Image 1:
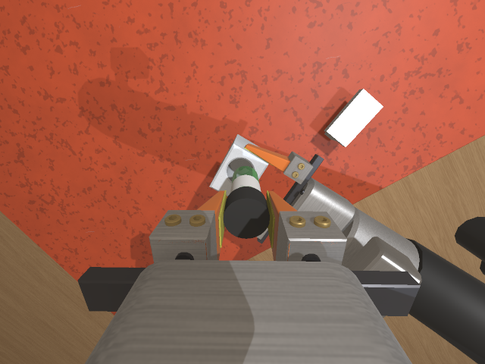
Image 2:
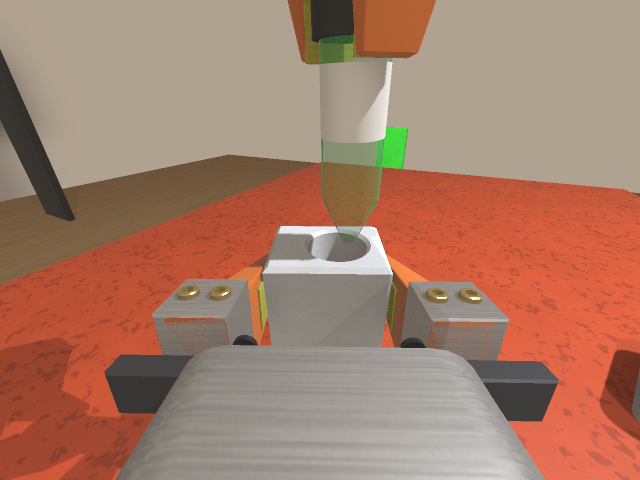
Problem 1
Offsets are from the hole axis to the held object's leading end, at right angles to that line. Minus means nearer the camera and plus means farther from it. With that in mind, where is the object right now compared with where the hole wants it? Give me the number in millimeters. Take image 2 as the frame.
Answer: -2.3 mm
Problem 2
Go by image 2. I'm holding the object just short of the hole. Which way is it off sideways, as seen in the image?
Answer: Right.
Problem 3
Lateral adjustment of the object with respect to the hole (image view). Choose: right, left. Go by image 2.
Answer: Left
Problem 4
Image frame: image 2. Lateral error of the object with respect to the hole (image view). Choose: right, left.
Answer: Right
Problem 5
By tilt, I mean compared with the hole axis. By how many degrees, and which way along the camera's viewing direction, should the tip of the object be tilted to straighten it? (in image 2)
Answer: 2° toward the camera
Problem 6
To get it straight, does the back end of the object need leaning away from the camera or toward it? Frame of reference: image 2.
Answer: Away from the camera
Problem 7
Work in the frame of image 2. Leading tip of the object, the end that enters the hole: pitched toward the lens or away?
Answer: Away
